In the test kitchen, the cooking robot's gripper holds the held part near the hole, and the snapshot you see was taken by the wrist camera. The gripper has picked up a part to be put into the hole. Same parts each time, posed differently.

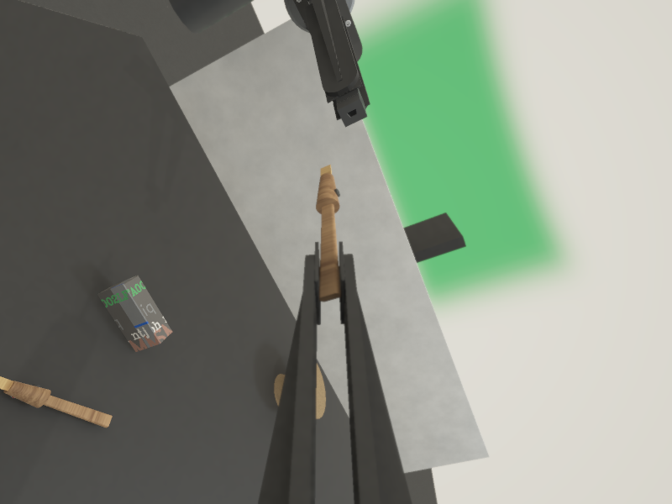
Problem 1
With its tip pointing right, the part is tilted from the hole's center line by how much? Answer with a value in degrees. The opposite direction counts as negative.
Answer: 1

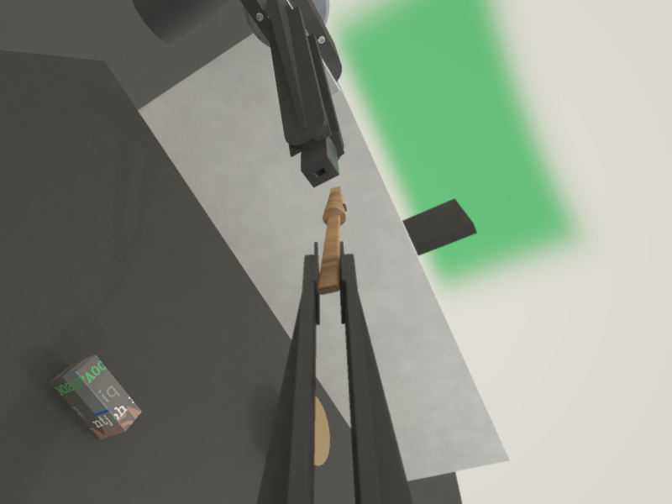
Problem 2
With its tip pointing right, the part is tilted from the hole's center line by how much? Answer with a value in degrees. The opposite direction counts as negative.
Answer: 5

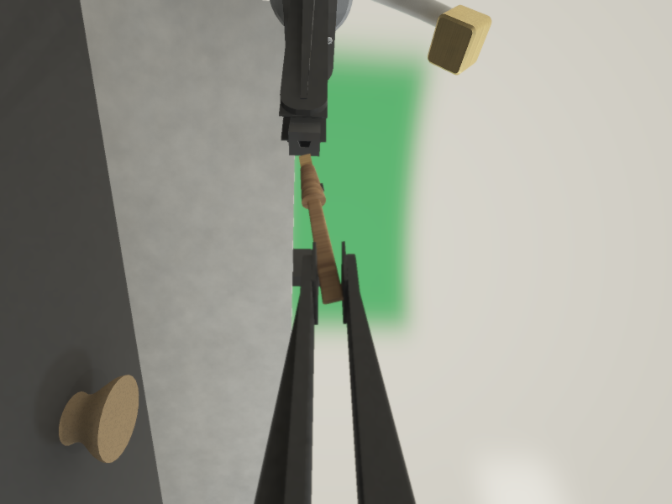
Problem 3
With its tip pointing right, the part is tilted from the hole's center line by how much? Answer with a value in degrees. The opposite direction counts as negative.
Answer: -11

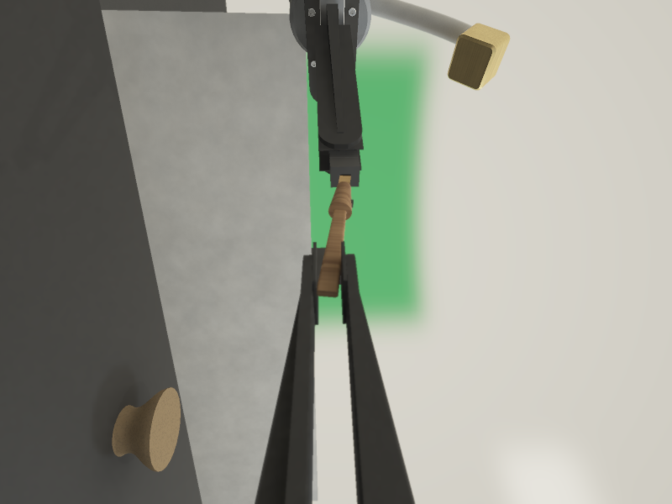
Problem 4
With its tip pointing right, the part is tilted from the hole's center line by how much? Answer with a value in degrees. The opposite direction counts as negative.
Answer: 8

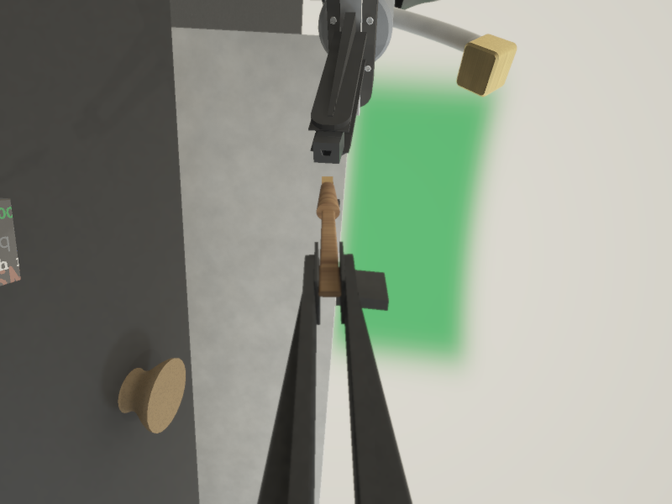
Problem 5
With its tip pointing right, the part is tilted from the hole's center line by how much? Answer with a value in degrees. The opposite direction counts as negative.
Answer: -10

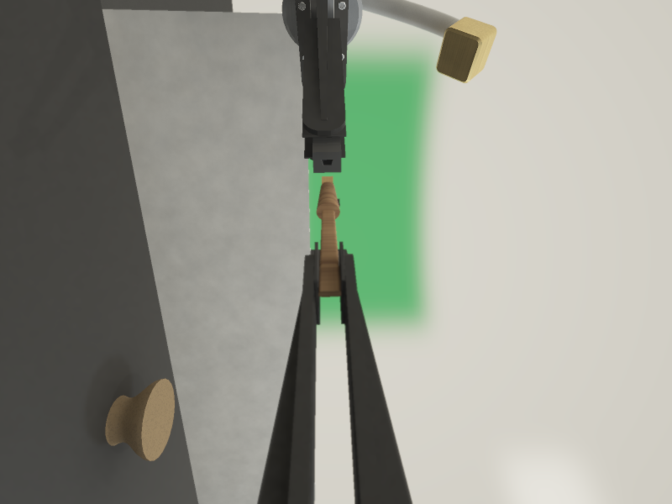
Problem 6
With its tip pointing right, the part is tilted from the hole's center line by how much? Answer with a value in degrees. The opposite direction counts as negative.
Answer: 0

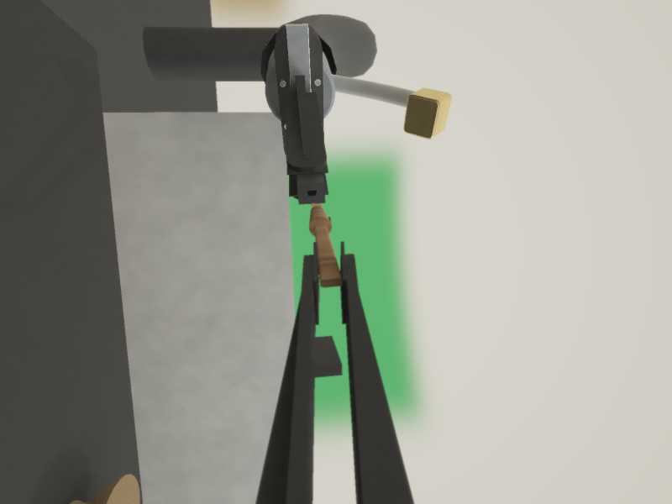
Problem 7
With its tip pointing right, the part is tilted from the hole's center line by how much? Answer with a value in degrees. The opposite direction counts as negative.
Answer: -1

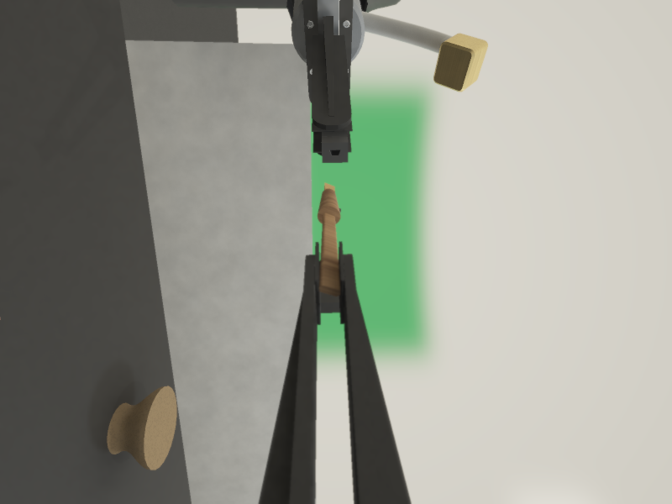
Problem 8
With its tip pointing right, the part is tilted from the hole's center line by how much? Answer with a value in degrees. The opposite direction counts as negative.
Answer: 0
